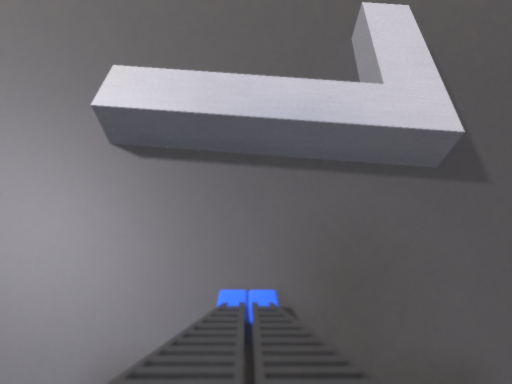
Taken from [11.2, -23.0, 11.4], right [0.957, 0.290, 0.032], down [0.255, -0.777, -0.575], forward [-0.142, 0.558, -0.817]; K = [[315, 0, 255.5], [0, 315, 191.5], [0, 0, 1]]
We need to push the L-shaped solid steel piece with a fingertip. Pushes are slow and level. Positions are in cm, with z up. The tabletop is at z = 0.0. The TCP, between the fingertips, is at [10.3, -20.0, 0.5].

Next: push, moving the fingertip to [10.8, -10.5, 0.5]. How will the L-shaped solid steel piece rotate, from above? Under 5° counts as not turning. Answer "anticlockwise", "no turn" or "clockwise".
no turn
